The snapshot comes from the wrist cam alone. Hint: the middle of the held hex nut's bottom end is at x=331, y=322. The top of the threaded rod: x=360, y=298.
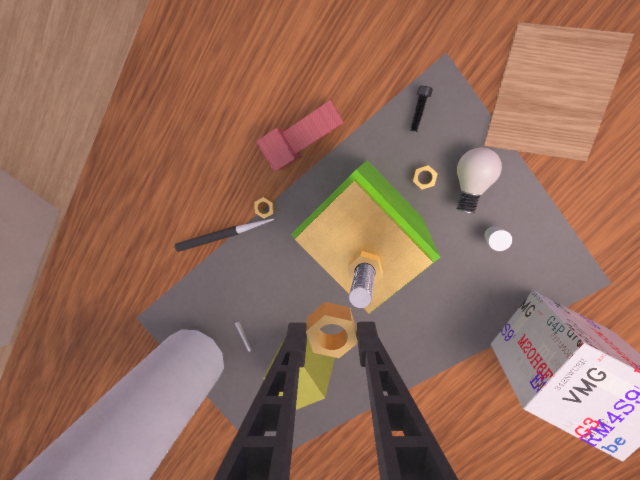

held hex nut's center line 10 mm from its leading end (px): x=332, y=336
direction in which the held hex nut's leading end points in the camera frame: [0.02, -0.37, 0.93]
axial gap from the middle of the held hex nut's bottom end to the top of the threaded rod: 28 mm
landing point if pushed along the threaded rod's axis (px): x=340, y=295
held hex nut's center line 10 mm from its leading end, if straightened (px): x=327, y=334

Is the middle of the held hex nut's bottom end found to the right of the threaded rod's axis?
no

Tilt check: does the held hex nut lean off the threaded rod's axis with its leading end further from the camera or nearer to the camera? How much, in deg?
4° nearer

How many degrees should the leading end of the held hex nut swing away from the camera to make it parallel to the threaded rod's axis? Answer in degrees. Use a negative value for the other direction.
+4

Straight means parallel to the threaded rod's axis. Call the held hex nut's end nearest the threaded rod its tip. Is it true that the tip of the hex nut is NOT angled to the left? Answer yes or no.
no

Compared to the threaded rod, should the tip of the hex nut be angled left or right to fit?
Right.
